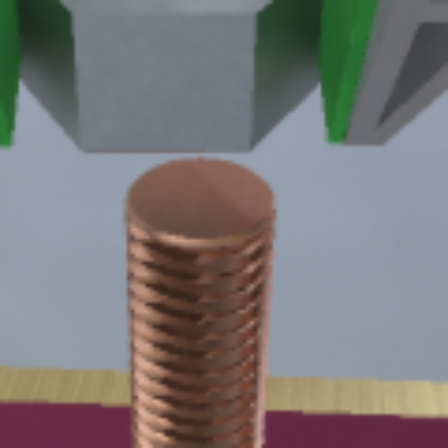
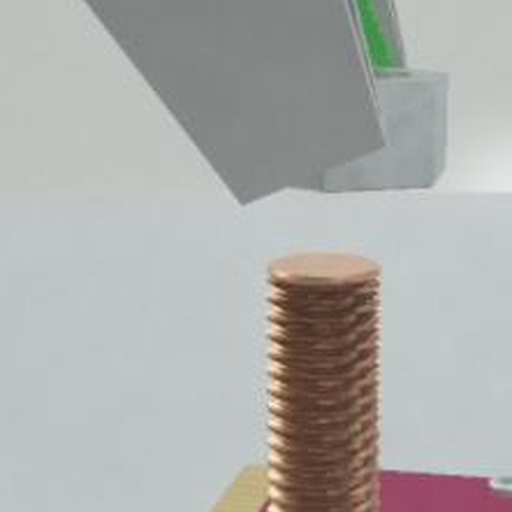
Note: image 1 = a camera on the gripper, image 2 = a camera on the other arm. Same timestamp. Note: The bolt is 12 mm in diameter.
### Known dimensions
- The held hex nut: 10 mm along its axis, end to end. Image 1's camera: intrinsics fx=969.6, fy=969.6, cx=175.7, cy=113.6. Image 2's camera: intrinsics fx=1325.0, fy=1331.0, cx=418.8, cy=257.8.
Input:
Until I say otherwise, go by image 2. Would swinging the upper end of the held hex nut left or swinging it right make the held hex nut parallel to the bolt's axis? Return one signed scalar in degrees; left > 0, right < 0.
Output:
0

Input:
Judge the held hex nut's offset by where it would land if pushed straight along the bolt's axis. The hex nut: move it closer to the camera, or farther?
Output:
Closer

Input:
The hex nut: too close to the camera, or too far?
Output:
Too far

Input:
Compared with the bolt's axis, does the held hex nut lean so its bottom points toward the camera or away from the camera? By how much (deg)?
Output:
0°
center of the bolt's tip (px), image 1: (200, 195)
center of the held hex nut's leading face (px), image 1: (169, 85)
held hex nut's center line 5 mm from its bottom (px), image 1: (169, 24)
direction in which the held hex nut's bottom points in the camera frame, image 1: [0.00, 0.86, 0.50]
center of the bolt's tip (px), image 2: (323, 264)
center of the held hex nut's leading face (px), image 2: (345, 175)
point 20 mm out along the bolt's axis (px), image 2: (323, 63)
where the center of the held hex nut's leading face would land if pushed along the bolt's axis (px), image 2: (345, 259)
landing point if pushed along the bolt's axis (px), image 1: (170, 182)

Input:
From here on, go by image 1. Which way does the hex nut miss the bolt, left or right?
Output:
left

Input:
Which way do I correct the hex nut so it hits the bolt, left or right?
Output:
right
